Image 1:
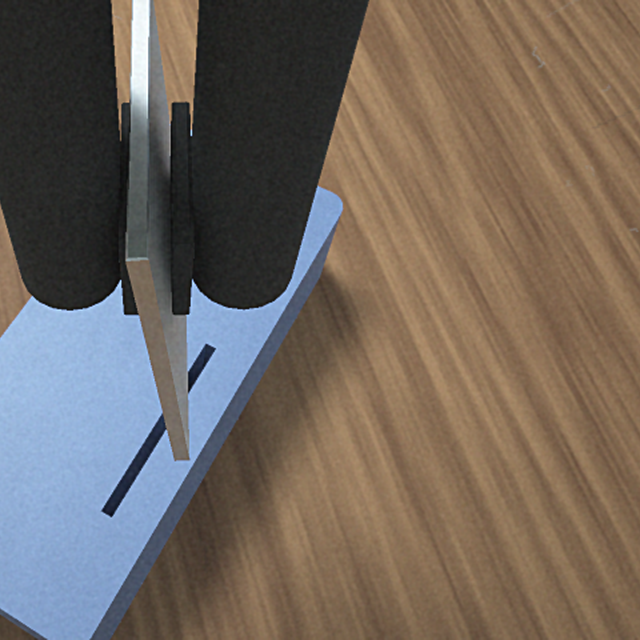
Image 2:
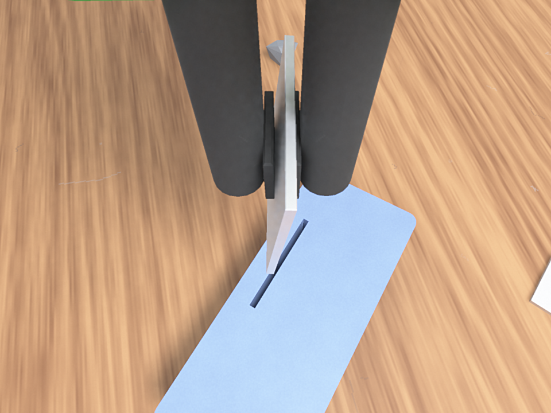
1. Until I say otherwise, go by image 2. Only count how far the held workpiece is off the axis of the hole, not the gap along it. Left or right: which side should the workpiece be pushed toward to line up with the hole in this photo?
right
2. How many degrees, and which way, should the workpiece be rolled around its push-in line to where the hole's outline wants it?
31° clockwise.
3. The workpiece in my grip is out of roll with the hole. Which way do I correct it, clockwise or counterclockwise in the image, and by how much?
Clockwise, by 31°.
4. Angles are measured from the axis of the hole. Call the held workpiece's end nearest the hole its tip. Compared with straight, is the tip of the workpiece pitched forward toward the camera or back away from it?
The tip is pitched back away from the camera.
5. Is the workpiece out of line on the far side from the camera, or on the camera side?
On the far side from the camera, 1.9 mm.
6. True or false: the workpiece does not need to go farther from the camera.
True
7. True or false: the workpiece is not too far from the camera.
False
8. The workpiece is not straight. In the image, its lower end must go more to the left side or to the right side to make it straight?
right
